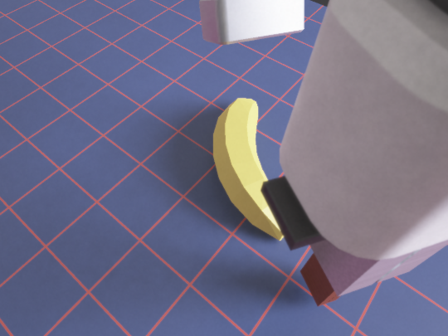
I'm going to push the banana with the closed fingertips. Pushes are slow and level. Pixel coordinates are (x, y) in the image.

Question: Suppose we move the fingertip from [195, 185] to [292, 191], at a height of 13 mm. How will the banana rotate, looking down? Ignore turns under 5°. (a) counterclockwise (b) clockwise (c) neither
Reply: a
